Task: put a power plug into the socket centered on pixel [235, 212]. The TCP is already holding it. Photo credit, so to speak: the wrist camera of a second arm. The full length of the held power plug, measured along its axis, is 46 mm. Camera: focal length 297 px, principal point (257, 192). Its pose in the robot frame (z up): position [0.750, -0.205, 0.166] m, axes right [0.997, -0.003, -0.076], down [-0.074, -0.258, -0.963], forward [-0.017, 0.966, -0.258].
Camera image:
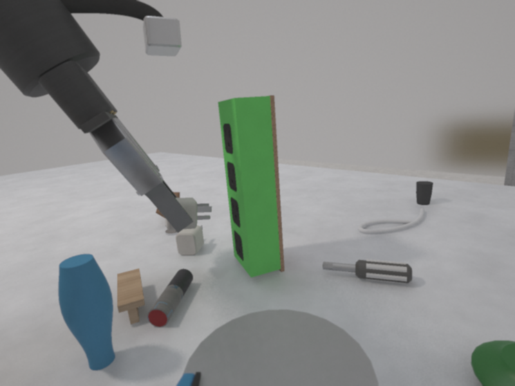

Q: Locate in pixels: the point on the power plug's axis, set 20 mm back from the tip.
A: (191, 212)
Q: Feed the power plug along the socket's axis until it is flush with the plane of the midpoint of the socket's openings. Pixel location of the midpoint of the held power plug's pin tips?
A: (231, 208)
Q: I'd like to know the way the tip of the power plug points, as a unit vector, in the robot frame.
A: [0.92, 0.37, -0.15]
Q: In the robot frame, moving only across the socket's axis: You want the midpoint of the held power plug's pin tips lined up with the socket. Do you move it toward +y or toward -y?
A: -y
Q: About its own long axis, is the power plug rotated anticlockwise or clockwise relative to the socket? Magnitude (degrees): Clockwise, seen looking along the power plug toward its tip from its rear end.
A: Unclear from this view: somewhere between 6° clockwise and 25° anticlockwise. A closer look or another angle would help.
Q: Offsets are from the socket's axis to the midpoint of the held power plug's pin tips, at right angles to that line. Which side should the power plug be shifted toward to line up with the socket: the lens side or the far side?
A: the lens side
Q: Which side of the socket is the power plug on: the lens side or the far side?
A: the far side
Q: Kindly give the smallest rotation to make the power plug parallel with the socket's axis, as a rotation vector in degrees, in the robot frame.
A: [3, -8, 1]
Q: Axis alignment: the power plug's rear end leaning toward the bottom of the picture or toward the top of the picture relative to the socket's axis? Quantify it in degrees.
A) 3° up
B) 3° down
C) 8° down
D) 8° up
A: D
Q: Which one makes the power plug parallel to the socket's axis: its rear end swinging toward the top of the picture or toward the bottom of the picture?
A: down
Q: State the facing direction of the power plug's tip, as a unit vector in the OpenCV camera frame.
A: [0.93, -0.02, 0.38]
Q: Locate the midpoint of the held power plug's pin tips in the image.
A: (210, 212)
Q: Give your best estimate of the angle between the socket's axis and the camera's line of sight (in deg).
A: 74°
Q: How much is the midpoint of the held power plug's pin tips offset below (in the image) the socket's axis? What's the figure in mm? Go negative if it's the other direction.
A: -5.2
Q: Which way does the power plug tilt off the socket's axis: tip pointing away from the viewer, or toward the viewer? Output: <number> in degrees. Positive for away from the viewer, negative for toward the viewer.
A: 2
